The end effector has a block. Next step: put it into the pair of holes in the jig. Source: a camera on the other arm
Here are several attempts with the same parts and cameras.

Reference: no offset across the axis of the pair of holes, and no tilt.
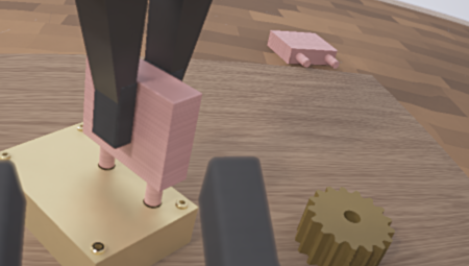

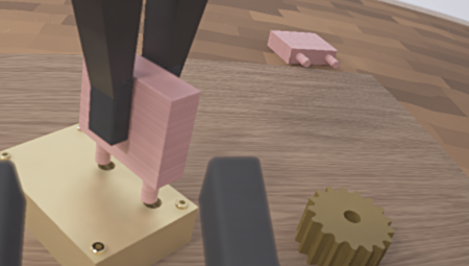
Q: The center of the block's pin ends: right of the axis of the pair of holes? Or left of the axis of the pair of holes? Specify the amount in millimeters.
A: 2.1 mm left
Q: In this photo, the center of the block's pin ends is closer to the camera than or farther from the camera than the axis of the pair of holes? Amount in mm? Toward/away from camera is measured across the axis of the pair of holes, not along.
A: 1.2 mm closer
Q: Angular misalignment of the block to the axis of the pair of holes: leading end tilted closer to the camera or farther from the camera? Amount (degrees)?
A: 0°
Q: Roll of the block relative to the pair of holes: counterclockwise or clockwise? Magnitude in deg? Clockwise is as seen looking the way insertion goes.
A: 0°
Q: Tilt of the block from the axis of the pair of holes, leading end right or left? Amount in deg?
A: 1° left
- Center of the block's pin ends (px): (124, 179)
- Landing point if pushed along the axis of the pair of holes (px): (123, 184)
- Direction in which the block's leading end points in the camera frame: [-0.10, 0.79, 0.61]

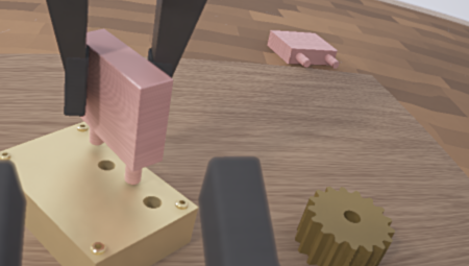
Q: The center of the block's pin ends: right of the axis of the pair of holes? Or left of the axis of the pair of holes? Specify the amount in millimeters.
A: 8.1 mm left
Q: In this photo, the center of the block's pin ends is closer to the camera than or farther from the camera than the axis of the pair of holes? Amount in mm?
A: 14.5 mm farther
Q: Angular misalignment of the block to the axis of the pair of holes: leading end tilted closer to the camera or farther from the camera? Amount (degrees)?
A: 4° farther
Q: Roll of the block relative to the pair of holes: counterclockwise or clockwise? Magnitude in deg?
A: 7° clockwise
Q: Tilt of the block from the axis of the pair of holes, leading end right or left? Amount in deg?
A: 1° right
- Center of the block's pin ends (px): (113, 159)
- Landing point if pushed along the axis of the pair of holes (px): (113, 163)
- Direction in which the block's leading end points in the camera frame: [-0.05, 0.75, 0.66]

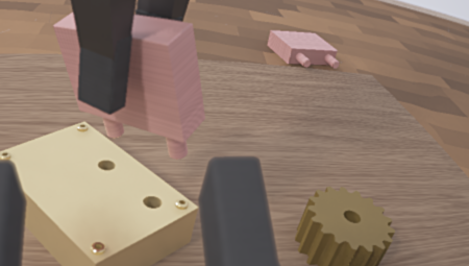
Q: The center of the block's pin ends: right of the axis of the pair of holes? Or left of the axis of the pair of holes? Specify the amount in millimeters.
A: 5.6 mm right
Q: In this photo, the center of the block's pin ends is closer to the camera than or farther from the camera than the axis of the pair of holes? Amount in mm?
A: 5.2 mm closer
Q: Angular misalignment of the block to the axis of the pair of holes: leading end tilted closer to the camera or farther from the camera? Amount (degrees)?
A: 7° farther
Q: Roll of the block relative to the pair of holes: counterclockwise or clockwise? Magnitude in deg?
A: 12° counterclockwise
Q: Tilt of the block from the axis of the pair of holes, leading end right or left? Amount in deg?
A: 16° right
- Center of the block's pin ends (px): (146, 143)
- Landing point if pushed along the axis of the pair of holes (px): (139, 191)
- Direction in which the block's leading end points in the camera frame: [0.21, 0.72, 0.67]

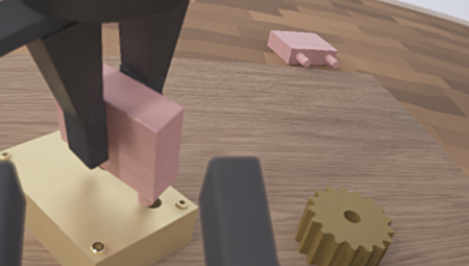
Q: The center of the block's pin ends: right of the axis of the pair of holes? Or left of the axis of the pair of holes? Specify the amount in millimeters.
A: 5.1 mm left
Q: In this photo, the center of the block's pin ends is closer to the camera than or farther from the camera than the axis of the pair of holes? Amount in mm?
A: 4.1 mm closer
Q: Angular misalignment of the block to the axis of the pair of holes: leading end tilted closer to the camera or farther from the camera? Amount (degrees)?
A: 15° farther
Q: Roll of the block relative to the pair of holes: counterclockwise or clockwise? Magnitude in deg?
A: 9° counterclockwise
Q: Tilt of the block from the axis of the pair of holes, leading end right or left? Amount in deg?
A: 5° right
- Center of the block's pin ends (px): (117, 180)
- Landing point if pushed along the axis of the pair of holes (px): (117, 187)
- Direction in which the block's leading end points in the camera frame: [0.03, 0.62, 0.79]

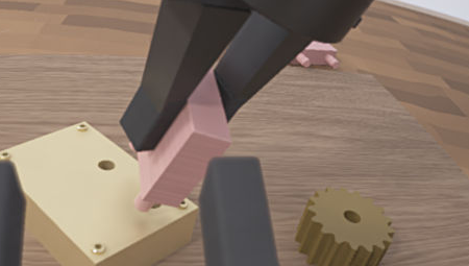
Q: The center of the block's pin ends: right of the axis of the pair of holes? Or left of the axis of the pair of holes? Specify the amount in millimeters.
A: 4.3 mm right
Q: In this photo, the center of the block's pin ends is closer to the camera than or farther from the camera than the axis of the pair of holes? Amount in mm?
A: 4.6 mm closer
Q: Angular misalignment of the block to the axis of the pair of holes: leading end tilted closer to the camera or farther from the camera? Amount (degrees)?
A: 11° farther
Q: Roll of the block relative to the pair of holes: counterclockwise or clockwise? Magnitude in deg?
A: 34° clockwise
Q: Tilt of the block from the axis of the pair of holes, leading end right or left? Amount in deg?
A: 19° left
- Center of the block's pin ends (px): (139, 175)
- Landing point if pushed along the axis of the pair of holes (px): (137, 190)
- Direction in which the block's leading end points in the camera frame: [-0.38, 0.59, 0.71]

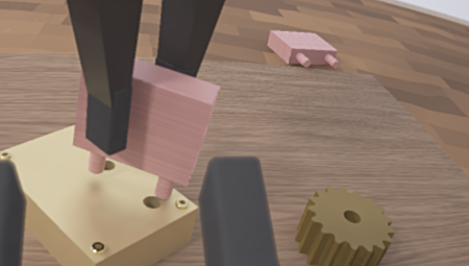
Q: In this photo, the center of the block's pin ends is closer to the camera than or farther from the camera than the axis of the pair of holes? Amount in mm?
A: 2.7 mm closer
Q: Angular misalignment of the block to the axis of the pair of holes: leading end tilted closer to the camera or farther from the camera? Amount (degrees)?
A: 3° farther
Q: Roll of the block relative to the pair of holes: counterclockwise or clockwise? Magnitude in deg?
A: 30° counterclockwise
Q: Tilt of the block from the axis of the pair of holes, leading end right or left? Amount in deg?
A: 4° left
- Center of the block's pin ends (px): (128, 181)
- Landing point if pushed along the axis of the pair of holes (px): (128, 186)
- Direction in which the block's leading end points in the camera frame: [-0.15, 0.75, 0.65]

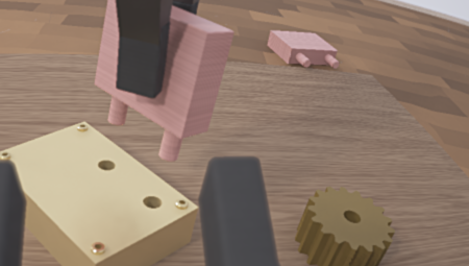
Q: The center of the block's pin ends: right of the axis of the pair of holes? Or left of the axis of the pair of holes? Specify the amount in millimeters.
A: 3.2 mm right
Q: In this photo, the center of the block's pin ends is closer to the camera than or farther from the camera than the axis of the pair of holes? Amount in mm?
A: 3.7 mm closer
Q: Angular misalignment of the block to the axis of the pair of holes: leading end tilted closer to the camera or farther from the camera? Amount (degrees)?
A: 6° closer
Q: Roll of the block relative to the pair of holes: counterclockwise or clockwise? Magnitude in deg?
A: 0°
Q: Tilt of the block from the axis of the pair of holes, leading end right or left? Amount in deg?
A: 5° left
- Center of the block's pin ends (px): (141, 138)
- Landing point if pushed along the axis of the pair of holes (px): (134, 188)
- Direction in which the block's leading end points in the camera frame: [-0.16, 0.84, 0.52]
